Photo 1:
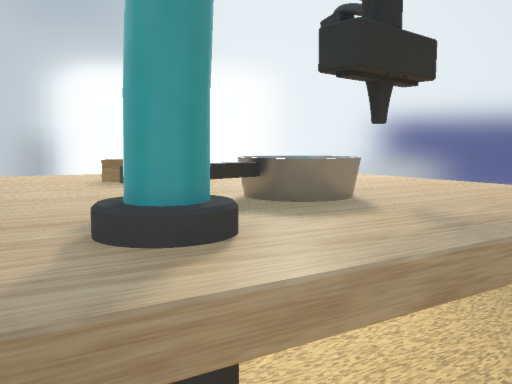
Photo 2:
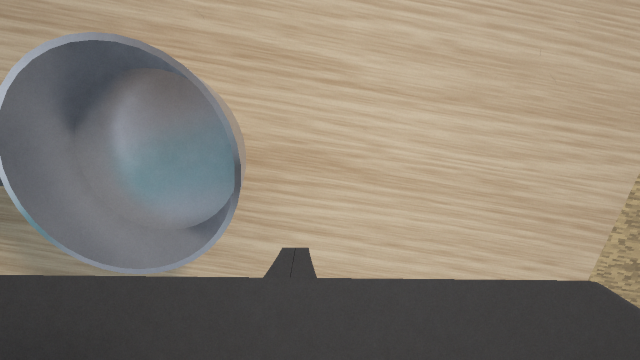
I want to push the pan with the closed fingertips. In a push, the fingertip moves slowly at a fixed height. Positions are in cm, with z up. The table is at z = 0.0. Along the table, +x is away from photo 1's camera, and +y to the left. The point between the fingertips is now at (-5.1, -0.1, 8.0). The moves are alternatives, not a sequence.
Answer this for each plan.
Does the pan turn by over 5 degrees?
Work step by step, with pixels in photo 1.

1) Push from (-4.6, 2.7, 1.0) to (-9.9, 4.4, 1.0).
Center of mass: (290, 181)
Path: (352, 183) to (347, 187)
Looking along the push, its line passes 5.8 cm left of the center of mass.
Pushing on the left turns it clockwise.
Answer: Yes

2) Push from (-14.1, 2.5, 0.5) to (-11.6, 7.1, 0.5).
Center of mass: (290, 181)
Path: (374, 195) to (324, 193)
The line of the push goes through the center of mass.
That leaves almost no lever to turn it.
Answer: No

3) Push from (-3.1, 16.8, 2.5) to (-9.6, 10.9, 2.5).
Center of mass: (290, 181)
Path: (234, 169) to (286, 173)
Looking along the push, its line passes 0.1 cm right of the center of mass.
That leaves almost no lever to turn it.
Answer: No

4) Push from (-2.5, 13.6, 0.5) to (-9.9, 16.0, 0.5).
Center of mass: (290, 181)
Path: (261, 185) to (239, 191)
Looking along the push, its line passes 5.2 cm right of the center of mass.
Pushing on the right turns it counterclockwise.
Answer: Yes

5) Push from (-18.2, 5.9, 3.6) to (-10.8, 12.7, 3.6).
Center of mass: (290, 181)
Path: (349, 166) to (270, 162)
Looking along the push, its line passes 2.2 cm left of the center of mass.
Pushing on the left turns it clockwise.
Answer: Yes
